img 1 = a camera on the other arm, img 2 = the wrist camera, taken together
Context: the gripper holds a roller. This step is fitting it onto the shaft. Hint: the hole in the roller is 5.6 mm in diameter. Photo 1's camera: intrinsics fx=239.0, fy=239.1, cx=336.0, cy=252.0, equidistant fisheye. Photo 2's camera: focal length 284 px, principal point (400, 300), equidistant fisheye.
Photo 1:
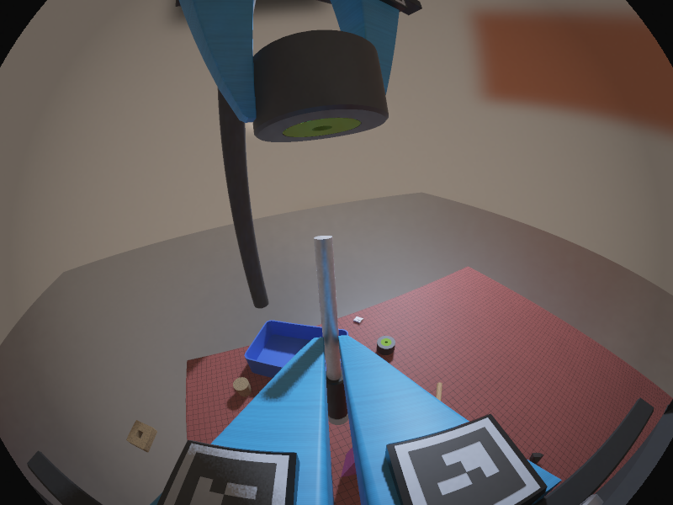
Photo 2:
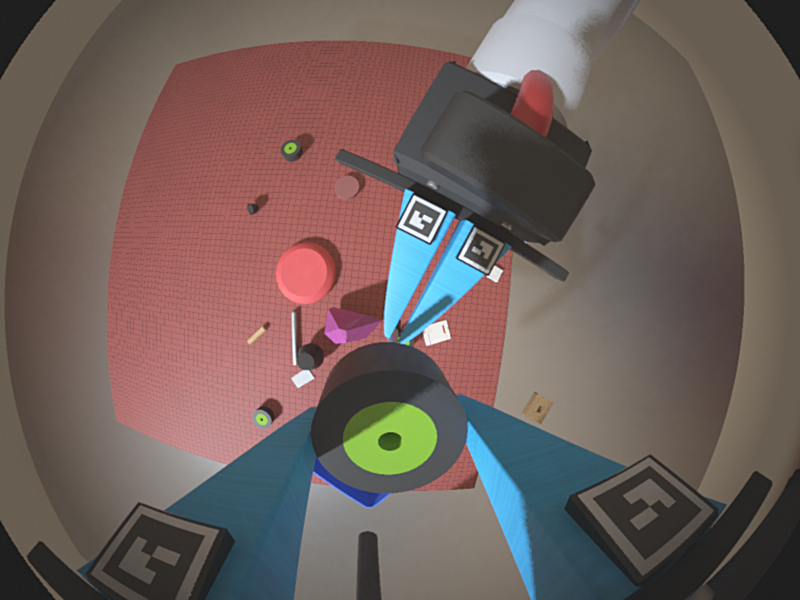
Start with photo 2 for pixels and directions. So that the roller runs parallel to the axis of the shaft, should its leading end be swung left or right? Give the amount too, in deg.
Right, 4.9 deg
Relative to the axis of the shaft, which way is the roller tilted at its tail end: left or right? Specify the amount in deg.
Right, 4.9 deg
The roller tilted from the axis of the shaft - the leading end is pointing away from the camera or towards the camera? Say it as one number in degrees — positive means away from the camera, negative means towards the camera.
+0.5
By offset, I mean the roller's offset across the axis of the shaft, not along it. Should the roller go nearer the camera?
No
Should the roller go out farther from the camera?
Yes
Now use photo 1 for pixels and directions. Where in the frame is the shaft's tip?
(323, 237)
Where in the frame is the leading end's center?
(321, 128)
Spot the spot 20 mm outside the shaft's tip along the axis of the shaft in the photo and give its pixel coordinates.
(318, 165)
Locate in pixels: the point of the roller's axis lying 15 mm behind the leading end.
(315, 79)
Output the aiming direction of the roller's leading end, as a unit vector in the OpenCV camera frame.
[0.13, 0.94, 0.30]
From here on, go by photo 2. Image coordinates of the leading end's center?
(386, 399)
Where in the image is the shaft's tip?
(390, 367)
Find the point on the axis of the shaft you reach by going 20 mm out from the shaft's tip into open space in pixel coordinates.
(389, 391)
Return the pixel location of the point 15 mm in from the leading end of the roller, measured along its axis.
(389, 429)
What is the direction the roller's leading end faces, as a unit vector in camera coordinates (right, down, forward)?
[-0.09, -0.16, 0.98]
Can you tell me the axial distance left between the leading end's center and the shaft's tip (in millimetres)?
30.1 mm
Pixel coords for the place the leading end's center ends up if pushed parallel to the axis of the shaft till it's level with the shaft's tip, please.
(389, 361)
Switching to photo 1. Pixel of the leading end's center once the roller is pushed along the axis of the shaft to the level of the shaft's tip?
(328, 238)
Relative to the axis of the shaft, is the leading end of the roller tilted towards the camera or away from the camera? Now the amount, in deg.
Away, 2.4 deg
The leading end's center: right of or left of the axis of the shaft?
Right
